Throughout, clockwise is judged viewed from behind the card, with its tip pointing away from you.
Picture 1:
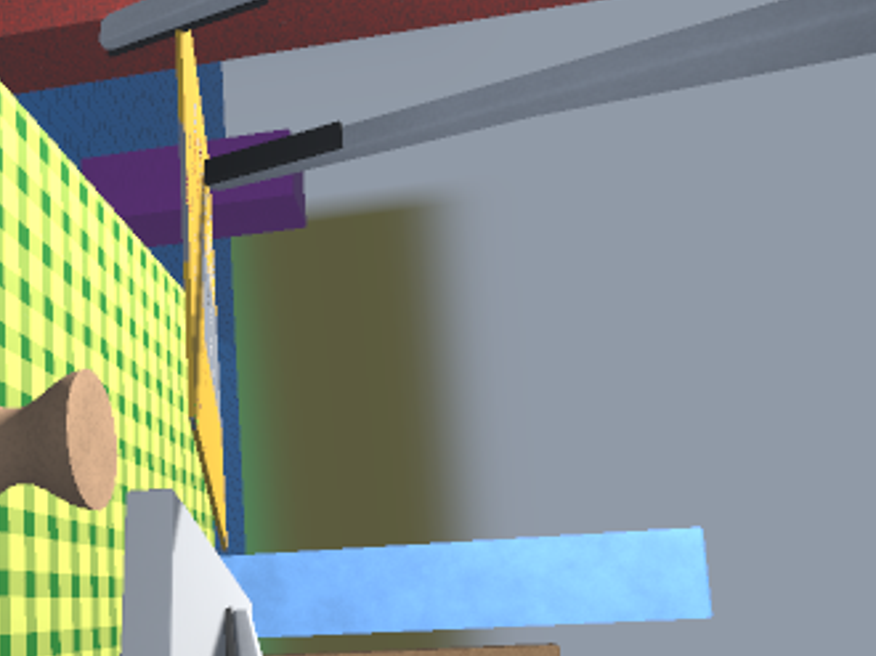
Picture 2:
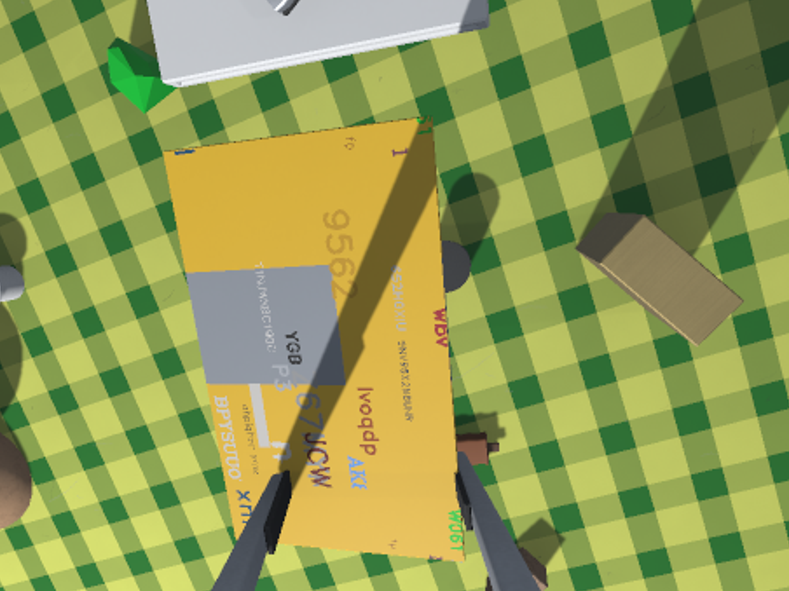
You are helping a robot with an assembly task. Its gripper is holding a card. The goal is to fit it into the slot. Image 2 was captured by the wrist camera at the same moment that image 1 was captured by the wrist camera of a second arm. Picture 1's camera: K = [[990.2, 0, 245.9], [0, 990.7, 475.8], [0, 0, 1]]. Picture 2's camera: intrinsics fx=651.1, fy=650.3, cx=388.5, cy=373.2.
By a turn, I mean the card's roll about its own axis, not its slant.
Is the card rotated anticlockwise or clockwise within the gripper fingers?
anticlockwise
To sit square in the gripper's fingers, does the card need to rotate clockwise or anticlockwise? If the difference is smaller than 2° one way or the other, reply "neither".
clockwise
